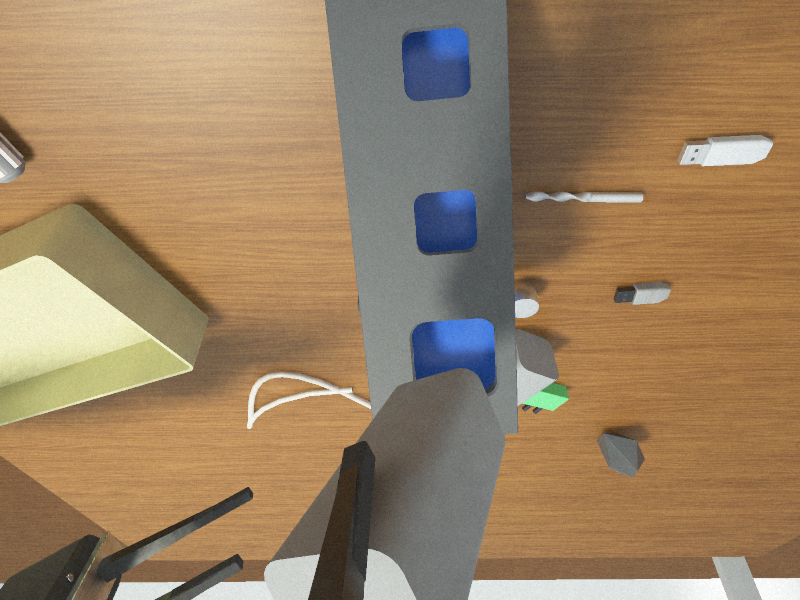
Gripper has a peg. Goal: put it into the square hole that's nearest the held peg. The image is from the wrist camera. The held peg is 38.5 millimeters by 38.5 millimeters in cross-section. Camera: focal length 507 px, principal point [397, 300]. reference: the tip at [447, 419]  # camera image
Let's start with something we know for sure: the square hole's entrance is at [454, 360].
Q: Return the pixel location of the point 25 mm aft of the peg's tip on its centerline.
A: [430, 454]
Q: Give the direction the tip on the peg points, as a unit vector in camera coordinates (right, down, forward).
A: [0.32, -0.30, 0.90]
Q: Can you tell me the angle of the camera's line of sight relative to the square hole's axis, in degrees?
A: 23
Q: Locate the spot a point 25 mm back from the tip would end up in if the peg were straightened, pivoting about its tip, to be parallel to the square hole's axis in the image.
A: [450, 454]
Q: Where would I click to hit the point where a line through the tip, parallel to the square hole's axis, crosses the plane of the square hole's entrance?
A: [443, 373]
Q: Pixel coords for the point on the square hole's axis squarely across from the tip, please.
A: [461, 403]
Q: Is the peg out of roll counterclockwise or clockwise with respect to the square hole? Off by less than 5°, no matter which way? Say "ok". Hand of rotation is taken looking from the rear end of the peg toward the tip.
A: Counterclockwise
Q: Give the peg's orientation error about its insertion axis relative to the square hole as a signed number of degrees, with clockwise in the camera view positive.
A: -20°
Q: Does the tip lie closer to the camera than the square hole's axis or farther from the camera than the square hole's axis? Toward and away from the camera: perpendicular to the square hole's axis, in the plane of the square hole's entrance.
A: Farther
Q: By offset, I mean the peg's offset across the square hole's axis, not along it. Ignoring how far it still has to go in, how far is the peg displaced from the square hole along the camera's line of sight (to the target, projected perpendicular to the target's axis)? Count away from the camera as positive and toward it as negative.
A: +6 mm
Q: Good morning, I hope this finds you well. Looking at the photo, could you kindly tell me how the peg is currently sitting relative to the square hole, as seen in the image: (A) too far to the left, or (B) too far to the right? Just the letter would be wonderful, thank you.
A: A
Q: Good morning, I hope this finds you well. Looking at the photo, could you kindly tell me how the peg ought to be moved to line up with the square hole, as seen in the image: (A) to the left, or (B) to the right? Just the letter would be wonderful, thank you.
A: B
